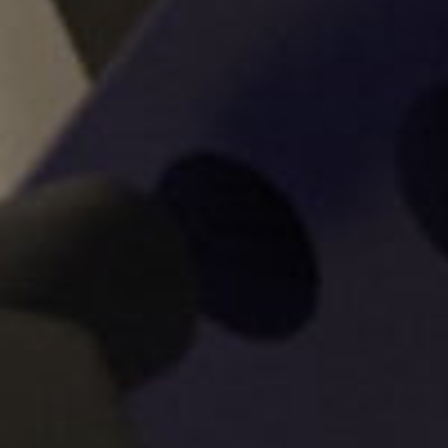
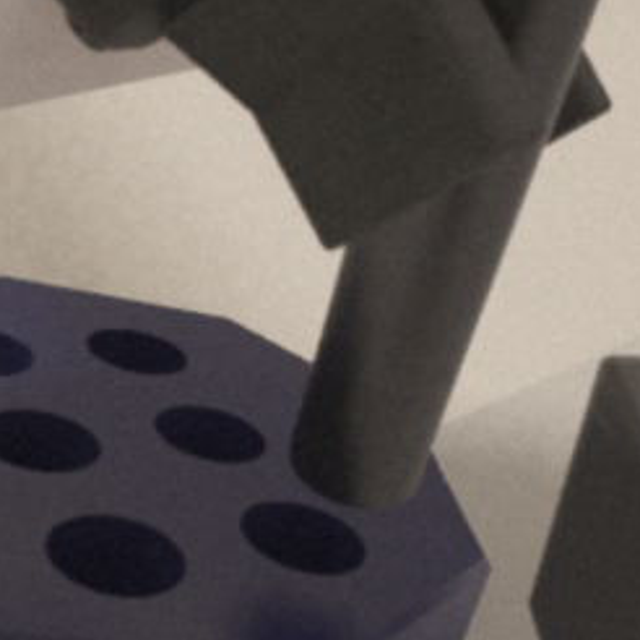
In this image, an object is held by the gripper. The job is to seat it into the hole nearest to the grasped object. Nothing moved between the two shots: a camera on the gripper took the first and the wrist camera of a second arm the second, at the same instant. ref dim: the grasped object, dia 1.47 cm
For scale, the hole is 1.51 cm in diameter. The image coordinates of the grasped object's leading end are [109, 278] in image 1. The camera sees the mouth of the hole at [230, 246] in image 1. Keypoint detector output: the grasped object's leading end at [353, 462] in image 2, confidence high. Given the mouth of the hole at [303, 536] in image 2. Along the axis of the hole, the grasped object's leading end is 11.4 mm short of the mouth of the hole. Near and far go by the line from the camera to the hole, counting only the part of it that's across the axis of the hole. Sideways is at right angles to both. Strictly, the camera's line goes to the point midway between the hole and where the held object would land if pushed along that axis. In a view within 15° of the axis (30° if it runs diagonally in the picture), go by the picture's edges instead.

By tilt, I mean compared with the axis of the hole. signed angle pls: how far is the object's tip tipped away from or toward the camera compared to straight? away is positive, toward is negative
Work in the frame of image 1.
+11°
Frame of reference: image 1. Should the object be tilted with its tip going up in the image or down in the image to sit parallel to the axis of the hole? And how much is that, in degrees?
Up, 7 degrees
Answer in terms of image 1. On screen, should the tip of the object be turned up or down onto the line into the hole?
up
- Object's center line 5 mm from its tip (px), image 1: [68, 294]
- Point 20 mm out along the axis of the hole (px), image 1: [64, 368]
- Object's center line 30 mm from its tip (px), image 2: [430, 228]
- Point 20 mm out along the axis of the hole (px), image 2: [351, 382]
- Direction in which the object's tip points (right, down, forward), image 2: [-0.18, 0.77, 0.61]
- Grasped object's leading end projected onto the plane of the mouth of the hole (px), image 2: [326, 549]
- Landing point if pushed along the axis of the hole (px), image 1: [200, 215]
